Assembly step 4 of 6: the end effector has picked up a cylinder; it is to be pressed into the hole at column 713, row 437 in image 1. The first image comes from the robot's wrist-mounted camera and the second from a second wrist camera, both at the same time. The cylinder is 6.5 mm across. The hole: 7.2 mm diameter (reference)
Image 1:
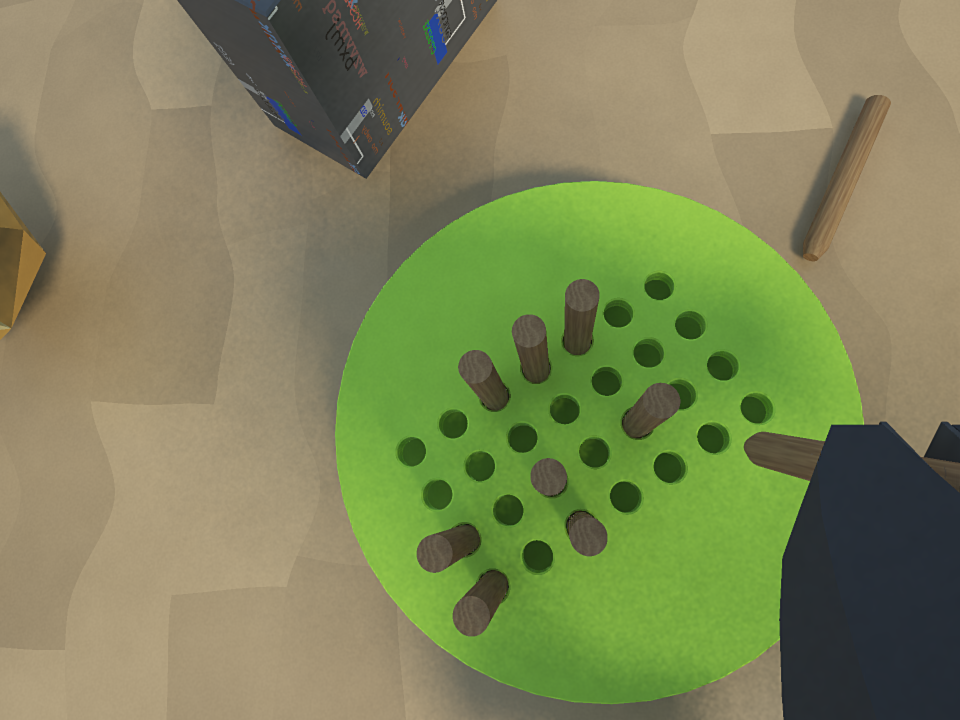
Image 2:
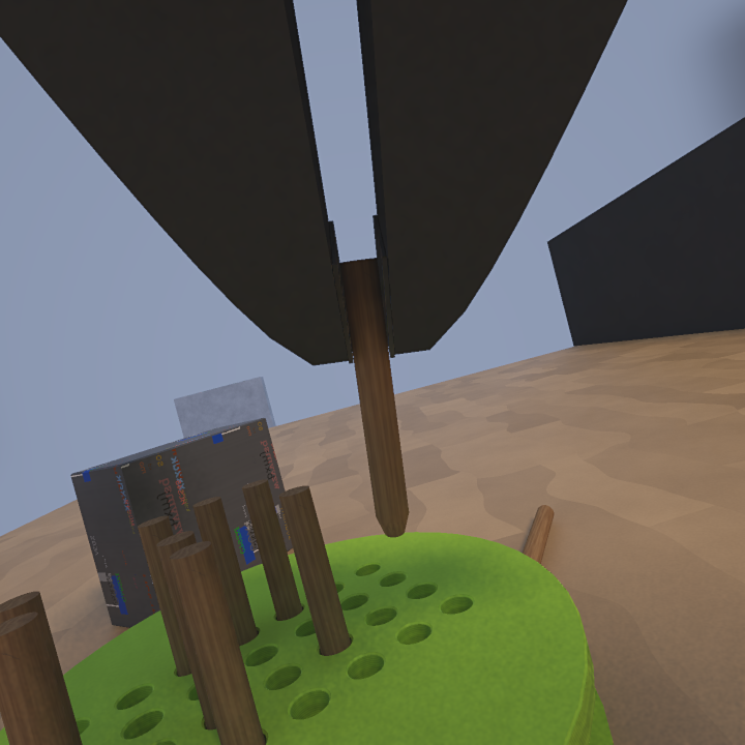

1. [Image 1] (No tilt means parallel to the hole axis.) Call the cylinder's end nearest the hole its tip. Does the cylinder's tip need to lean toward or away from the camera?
It needs to lean away from the camera.
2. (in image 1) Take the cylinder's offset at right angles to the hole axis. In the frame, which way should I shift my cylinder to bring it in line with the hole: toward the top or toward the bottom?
top
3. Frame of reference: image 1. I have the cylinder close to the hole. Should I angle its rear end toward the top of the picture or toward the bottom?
Top
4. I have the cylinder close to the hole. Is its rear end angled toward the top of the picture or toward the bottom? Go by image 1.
Bottom
